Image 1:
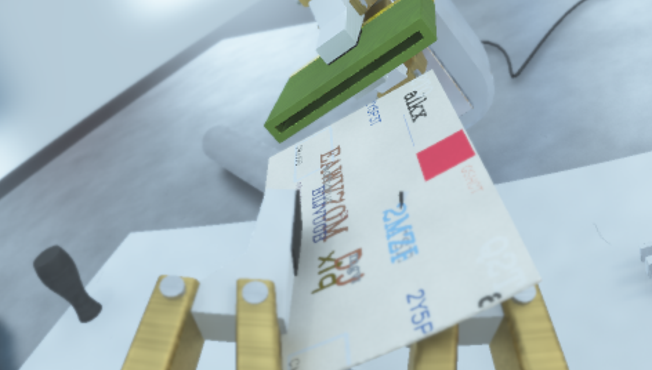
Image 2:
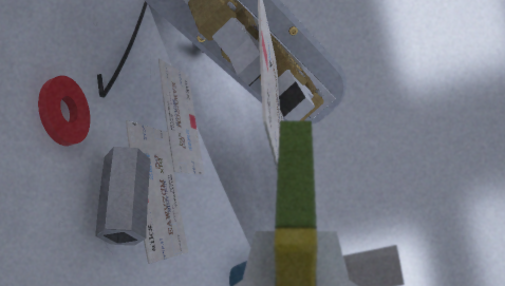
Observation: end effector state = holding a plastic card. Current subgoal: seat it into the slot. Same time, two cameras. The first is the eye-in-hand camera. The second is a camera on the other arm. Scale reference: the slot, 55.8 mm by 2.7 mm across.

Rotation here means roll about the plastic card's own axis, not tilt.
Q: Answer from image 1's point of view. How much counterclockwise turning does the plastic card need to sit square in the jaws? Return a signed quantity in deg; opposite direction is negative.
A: -30

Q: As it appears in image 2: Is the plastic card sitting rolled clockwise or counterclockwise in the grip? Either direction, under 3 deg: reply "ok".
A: Clockwise

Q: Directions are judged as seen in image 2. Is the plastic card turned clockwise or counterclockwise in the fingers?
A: Clockwise

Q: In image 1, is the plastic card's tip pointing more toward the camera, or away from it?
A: Away

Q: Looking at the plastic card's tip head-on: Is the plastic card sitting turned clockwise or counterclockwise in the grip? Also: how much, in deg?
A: 30 deg clockwise
